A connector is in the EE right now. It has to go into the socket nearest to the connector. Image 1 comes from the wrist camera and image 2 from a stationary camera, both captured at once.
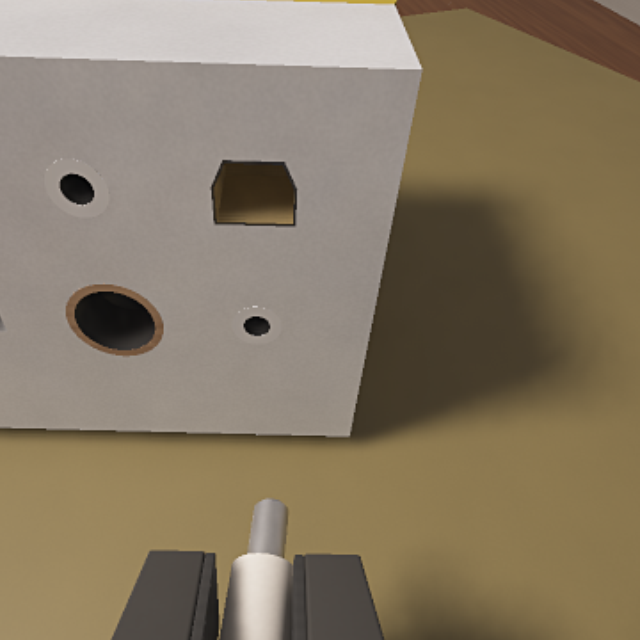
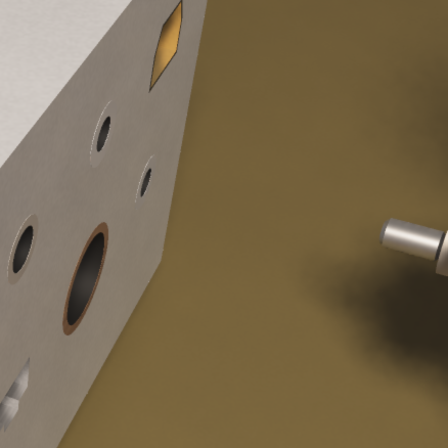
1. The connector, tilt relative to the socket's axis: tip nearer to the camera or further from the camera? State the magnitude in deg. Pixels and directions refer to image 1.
further, 5.5°
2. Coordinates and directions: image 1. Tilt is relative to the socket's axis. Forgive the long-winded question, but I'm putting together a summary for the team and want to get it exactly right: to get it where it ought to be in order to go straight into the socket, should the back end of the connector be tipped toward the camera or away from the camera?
Away
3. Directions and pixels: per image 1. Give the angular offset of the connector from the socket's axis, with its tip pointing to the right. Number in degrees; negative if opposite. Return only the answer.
4.5
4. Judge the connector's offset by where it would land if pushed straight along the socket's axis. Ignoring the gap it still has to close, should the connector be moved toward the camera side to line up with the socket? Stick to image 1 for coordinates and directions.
No
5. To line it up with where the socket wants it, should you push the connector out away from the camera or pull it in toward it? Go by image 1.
Push out
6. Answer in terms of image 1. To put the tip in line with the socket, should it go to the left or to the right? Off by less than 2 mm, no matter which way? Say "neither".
left
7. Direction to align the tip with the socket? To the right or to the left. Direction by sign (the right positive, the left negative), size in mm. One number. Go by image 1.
-4.4
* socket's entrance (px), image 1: (256, 326)
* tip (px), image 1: (271, 505)
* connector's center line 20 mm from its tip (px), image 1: (256, 634)
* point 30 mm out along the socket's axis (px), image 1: (248, 440)
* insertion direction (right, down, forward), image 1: [0.01, -0.76, 0.65]
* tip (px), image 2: (382, 231)
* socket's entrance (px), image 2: (145, 182)
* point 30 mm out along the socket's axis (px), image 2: (300, 230)
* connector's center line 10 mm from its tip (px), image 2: (438, 246)
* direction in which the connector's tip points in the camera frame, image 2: [-0.88, -0.29, 0.37]
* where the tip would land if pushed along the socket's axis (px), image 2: (154, 161)
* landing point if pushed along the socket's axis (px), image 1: (277, 320)
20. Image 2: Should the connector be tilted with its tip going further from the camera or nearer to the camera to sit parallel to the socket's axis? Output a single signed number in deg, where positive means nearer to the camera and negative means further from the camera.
6.9
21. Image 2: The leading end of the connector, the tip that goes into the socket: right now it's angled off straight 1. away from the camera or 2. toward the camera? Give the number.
1
